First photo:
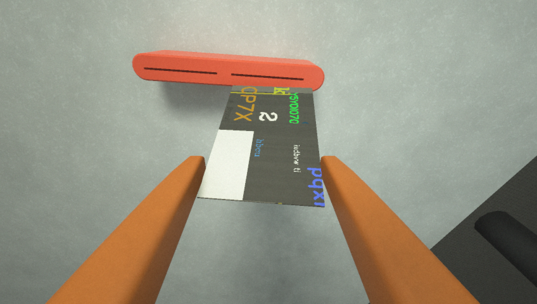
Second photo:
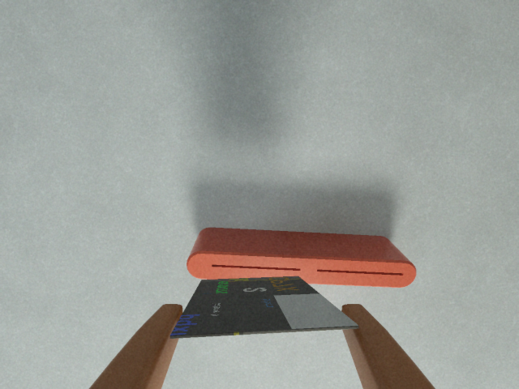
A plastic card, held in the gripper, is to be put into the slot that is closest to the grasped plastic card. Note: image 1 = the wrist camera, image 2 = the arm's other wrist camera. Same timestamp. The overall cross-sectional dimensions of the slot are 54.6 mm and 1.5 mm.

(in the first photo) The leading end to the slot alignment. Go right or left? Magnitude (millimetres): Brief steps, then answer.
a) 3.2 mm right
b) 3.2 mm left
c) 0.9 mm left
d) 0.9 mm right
Leading end at (272, 87), slot at (267, 76)
Gap along the axis ≈ 18.3 mm
Pushed straight in, it lands at (271, 81)
Its miss has a component of 4.2 px right
Scale that way ≈ 1.33 px/mm
Offset = 4.2 / 1.33 = 3.2 mm
Final answer: b
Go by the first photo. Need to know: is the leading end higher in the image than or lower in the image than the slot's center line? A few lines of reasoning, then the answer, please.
Leading end at (272, 87), slot at (267, 76)
Gap along the axis ≈ 18.3 mm
Pushed straight in, it lands at (271, 81)
Its miss has a component of 4.8 px toward the bottom of the picture
Scale that way ≈ 1.38 px/mm
Offset = 4.8 / 1.38 = 3.5 mm
Final answer: lower
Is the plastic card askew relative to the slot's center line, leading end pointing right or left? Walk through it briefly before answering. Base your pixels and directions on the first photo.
Leading end at (272, 87)
50 mm back along its center line: (266, 140)
If it were straight, that would be at (273, 109)
The difference has a component of 6.9 px left
At about 1.99 px/mm, that's 6.9 / 1.99 = 3.5 mm
Its rear end leans asin(3.5 / 50) = 4° that way, so its leading end points right
Final answer: right
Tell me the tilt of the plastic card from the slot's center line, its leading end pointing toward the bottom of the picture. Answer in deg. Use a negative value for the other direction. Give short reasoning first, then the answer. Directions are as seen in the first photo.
Leading end at (272, 87)
50 mm back along its center line: (266, 140)
If it were straight, that would be at (273, 109)
The difference has a component of 33.1 px toward the bottom of the picture
At about 1.86 px/mm, that's 33.1 / 1.86 = 17.8 mm
Its rear end leans asin(17.8 / 50) = 21° that way, so its leading end points toward the top of the picture
Final answer: -21
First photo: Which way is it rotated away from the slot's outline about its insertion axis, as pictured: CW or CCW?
CCW
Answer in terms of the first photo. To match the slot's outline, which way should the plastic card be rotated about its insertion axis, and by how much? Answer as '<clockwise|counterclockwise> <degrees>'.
clockwise 4
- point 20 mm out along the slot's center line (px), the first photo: (267, 82)
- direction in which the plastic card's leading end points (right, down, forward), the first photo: [0.09, -0.76, 0.65]
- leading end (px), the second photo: (250, 278)
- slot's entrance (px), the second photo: (256, 267)
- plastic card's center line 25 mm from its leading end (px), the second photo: (253, 287)
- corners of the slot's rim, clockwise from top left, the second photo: (213, 264), (299, 268), (298, 270), (213, 266)
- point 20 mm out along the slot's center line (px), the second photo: (256, 285)
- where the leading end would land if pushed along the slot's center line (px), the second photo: (251, 262)
